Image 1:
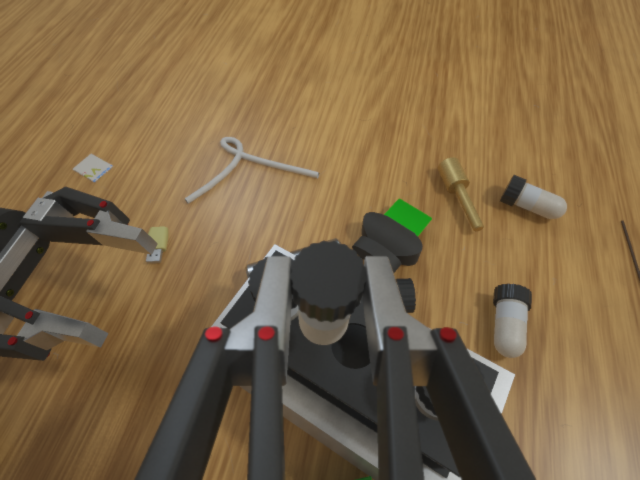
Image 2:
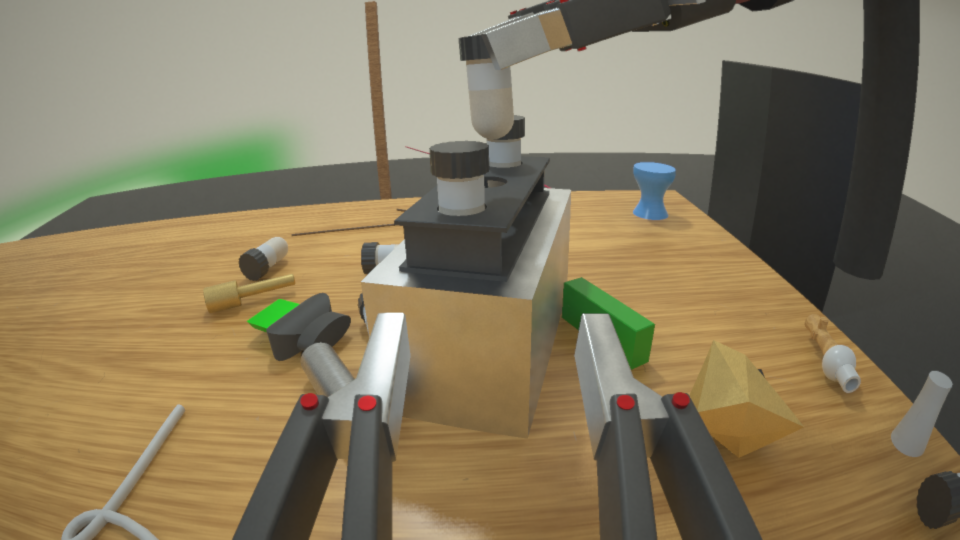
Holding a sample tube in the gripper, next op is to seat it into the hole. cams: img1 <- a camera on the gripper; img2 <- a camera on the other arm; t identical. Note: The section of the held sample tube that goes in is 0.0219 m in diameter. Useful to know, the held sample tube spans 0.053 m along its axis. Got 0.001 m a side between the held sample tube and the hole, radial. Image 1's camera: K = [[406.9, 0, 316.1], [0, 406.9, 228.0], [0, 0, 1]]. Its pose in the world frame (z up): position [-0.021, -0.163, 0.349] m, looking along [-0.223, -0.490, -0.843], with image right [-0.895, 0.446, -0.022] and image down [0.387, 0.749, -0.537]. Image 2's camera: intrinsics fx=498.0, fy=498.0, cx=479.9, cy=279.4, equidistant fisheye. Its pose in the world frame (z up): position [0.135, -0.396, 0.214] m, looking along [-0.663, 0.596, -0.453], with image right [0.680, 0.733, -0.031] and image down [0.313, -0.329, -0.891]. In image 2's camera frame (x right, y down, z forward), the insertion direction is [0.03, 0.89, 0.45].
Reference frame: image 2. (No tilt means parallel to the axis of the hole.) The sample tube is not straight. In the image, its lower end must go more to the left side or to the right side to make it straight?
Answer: left
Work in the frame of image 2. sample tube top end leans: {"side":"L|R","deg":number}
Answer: {"side":"L","deg":3}
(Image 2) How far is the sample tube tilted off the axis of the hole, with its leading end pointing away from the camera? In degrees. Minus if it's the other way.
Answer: -2
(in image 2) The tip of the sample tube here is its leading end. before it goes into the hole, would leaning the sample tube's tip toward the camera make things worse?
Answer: yes
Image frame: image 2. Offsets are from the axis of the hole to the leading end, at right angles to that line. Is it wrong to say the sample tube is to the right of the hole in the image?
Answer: No
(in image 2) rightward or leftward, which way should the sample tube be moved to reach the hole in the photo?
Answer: leftward
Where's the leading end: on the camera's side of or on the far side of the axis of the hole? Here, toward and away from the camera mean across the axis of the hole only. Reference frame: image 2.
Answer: camera's side
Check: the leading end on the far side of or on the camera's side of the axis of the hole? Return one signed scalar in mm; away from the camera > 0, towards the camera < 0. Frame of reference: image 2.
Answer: -15
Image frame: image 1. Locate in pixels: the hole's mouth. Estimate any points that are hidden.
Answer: (354, 345)
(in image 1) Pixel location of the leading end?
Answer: (322, 328)
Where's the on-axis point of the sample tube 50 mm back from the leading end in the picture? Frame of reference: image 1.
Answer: (328, 277)
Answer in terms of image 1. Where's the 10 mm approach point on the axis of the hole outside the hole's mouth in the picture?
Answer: (355, 339)
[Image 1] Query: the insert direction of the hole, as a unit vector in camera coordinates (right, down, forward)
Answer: [0.02, 0.54, 0.84]
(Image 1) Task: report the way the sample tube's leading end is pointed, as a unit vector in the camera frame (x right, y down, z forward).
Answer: [-0.03, 0.57, 0.82]
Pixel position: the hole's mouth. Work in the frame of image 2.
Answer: (486, 181)
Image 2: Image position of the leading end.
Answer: (494, 138)
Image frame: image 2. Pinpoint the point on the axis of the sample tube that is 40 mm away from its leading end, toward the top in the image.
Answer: (487, 61)
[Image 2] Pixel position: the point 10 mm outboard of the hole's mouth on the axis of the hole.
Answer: (485, 164)
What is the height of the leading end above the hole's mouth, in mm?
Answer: 28 mm
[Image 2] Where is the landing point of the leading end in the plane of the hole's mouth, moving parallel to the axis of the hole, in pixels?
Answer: (495, 189)
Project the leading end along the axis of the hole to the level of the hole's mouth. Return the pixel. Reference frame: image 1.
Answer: (323, 345)
